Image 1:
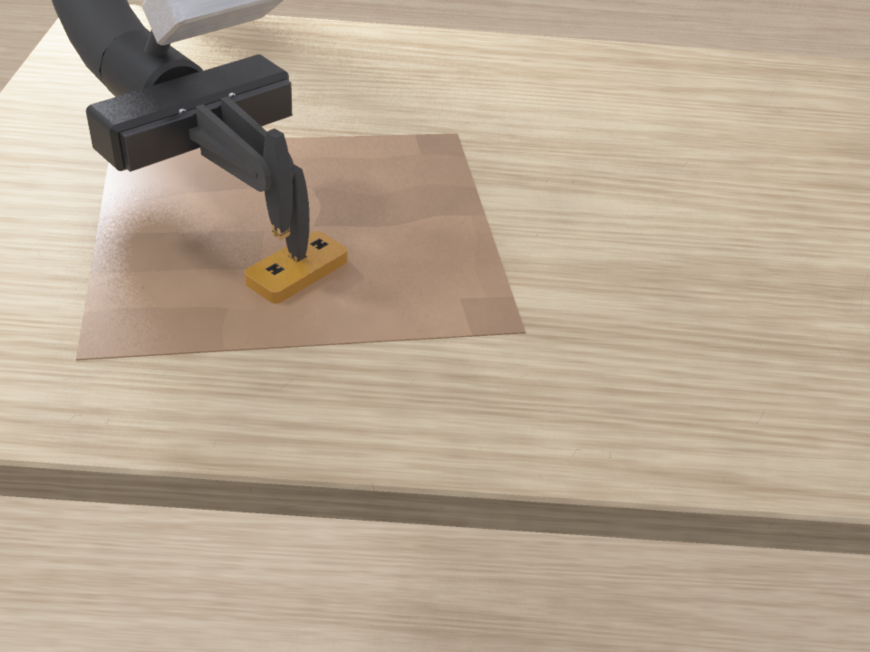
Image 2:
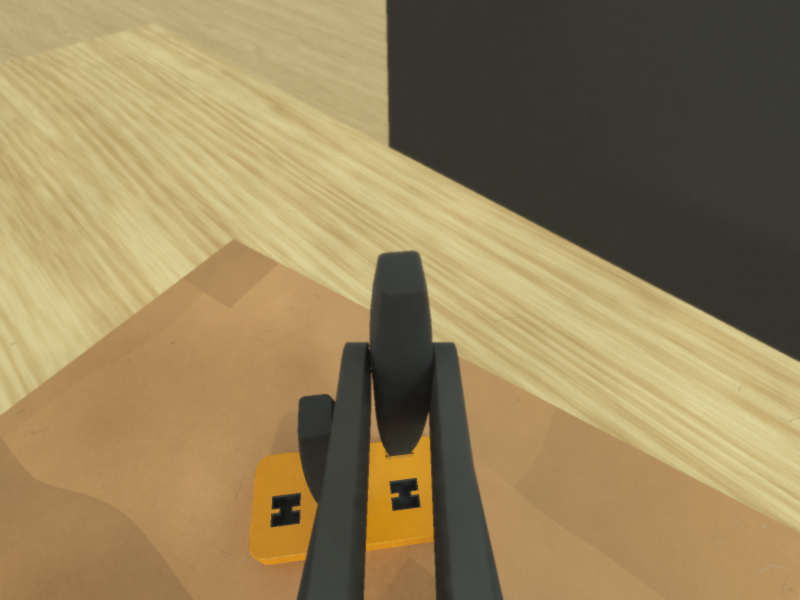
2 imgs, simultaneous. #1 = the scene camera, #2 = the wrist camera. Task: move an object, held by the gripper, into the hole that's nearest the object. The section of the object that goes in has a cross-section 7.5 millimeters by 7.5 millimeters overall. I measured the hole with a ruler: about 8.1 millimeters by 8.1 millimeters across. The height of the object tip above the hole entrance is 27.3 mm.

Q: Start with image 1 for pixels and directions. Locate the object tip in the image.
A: (281, 236)

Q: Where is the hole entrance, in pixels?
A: (275, 269)

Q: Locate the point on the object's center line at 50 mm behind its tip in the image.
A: (276, 164)

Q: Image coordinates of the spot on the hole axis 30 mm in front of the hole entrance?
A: (272, 229)

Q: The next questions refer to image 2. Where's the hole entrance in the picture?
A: (404, 494)

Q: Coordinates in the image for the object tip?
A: (398, 446)

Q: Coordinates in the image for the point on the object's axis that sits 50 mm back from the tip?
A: (400, 346)

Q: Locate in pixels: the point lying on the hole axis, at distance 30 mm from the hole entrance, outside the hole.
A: (406, 462)

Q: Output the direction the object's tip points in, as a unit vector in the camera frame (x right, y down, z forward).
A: [-0.01, 0.64, 0.77]

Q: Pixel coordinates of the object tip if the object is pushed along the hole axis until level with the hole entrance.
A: (398, 477)

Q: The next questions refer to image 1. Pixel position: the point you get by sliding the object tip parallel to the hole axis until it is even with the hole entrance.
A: (282, 271)

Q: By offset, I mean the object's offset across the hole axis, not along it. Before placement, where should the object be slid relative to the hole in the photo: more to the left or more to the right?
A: It should be slid more to the left.

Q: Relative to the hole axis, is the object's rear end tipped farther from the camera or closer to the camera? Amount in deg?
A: 0°

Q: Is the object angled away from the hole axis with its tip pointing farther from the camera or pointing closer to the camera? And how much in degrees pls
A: 0°

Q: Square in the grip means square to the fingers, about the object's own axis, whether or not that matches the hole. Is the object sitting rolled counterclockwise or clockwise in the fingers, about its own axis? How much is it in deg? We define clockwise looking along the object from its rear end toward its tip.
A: counterclockwise, 7°

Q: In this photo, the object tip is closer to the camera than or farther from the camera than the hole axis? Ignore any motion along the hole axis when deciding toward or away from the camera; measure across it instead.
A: closer

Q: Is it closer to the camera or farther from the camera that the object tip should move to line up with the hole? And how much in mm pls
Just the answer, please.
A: farther, 3.2 mm
